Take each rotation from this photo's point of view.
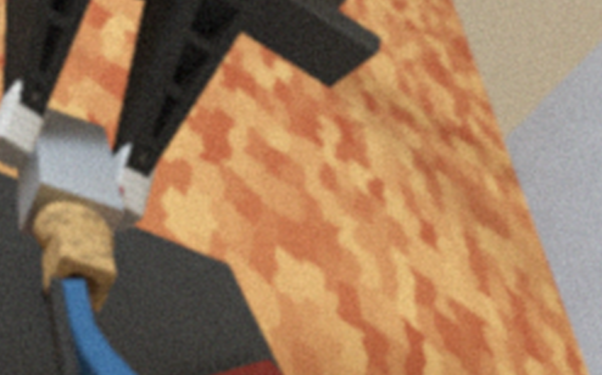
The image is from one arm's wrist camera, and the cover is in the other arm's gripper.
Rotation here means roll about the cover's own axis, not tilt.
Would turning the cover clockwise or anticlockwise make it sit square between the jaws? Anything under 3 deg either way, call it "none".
Clockwise

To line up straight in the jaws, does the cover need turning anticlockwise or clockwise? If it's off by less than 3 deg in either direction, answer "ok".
Clockwise
